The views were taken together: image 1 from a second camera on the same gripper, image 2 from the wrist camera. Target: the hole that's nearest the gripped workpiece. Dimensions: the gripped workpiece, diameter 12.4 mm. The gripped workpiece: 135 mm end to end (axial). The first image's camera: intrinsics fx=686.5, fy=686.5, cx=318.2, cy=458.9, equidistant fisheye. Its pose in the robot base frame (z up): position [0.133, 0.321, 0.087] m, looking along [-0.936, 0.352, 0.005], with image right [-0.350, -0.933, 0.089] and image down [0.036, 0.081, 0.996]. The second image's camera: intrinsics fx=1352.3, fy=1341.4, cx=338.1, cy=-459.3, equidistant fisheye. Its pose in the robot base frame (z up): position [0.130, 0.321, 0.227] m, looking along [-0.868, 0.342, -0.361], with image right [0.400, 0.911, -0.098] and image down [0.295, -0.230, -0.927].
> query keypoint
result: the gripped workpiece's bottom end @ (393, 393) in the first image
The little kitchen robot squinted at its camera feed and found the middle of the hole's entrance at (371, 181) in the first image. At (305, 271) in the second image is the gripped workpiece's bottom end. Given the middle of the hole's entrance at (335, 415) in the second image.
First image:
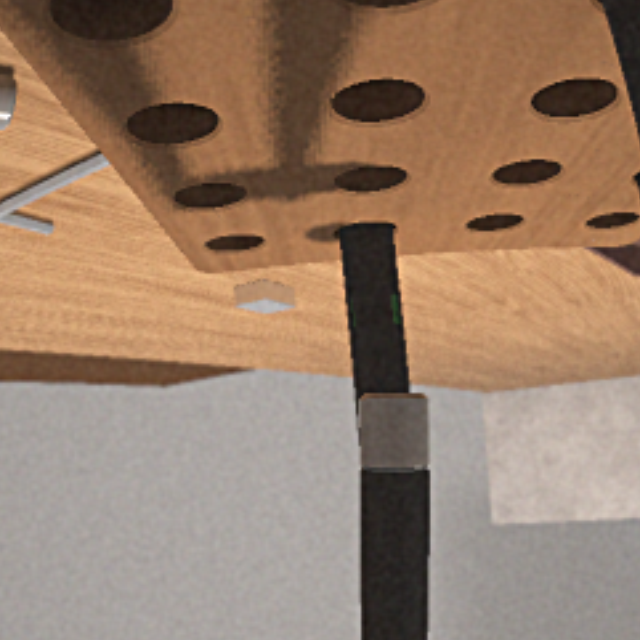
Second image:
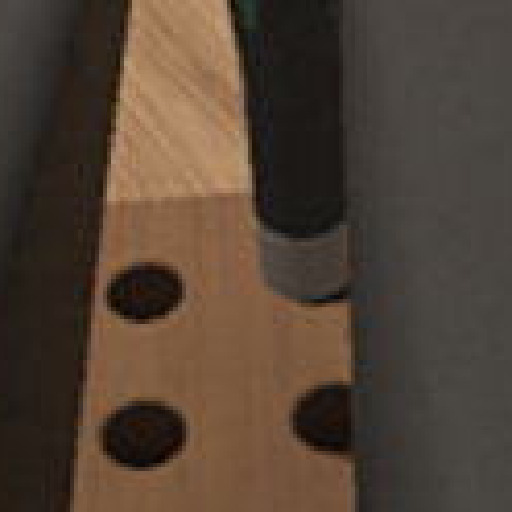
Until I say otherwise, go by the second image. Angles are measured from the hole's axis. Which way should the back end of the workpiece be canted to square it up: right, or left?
It should be canted left.

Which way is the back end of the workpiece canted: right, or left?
It's canted right.

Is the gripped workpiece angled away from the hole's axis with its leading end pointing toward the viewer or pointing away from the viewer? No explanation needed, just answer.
toward

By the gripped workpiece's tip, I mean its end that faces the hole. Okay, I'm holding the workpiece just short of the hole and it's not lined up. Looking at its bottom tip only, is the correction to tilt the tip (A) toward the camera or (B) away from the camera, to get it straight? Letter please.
B
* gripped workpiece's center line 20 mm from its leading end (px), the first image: (394, 507)
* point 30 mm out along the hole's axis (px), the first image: (388, 338)
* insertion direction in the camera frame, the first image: [-0.09, -1.00, 0.00]
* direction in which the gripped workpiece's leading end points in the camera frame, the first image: [-0.01, -1.00, -0.07]
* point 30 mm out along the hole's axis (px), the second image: (313, 309)
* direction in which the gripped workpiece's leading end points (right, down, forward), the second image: [0.03, 0.95, 0.30]
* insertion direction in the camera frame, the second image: [0.10, 0.93, 0.36]
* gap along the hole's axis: 40 mm
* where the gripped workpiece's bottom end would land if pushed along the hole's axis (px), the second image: (335, 418)
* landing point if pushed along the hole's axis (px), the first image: (371, 180)
